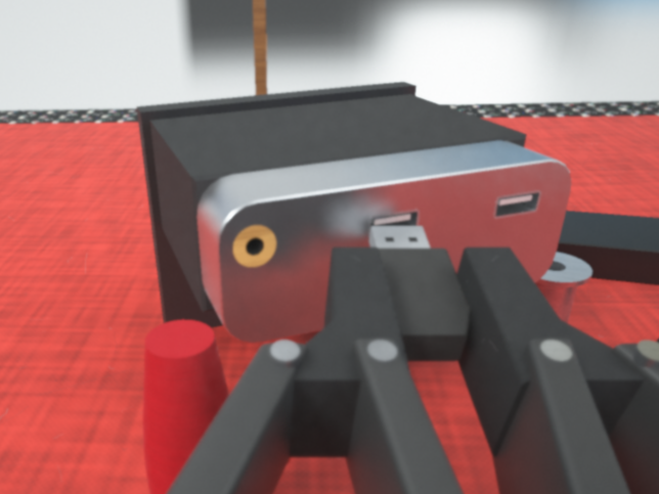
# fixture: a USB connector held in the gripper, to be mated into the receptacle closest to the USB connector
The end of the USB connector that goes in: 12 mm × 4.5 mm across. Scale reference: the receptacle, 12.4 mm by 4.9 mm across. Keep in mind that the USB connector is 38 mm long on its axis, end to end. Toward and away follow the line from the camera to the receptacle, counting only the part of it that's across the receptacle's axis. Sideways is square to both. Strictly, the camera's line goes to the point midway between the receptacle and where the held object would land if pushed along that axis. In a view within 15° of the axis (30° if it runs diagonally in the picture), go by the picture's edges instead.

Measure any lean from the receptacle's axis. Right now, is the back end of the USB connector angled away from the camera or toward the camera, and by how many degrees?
Toward the camera, 7 degrees

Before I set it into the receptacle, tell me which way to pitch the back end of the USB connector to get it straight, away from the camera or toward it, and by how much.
Away from the camera by 7°

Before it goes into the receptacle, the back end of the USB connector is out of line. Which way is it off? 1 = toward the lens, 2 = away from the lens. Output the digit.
1

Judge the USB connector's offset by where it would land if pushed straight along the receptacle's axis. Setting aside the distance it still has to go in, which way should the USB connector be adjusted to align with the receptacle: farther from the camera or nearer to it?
Farther

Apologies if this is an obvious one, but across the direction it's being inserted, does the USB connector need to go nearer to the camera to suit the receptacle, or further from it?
further

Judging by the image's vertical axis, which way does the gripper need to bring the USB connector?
Up

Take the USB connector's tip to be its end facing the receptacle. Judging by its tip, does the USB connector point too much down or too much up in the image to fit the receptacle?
up
